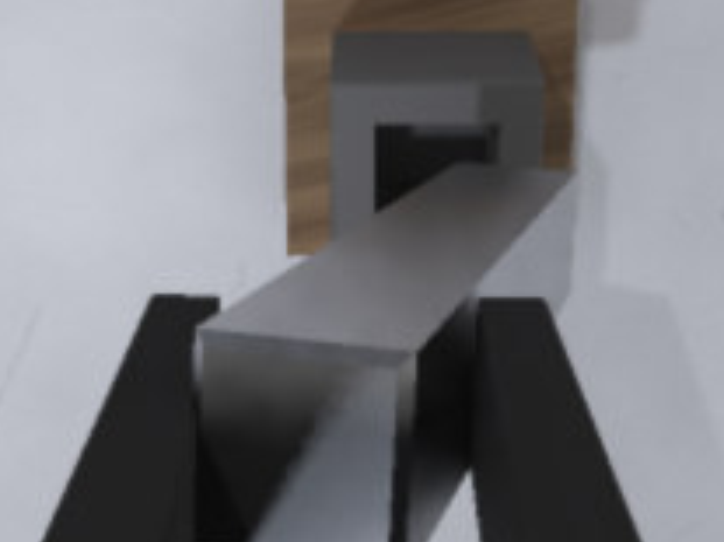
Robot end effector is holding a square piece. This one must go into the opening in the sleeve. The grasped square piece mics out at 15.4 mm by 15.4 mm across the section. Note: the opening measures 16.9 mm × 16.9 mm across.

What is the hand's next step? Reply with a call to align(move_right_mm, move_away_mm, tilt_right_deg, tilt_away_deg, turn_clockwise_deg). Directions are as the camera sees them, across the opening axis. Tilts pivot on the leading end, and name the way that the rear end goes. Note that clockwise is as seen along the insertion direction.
align(-9.4, -2.2, 12, 17, -1)
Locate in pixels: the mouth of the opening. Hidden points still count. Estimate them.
[436, 182]
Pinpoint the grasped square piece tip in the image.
[515, 225]
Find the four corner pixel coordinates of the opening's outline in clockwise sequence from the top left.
[374, 124], [499, 124], [496, 238], [374, 239]
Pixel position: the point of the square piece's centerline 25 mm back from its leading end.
[481, 261]
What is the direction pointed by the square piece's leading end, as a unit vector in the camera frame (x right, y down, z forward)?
[0.21, -0.01, 0.98]
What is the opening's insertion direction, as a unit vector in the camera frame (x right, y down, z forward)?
[-0.04, -0.27, 0.96]
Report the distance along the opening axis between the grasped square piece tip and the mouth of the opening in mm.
13.1 mm
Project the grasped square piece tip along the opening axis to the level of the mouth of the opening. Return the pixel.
[506, 185]
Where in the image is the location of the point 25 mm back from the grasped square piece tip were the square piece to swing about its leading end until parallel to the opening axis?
[536, 318]
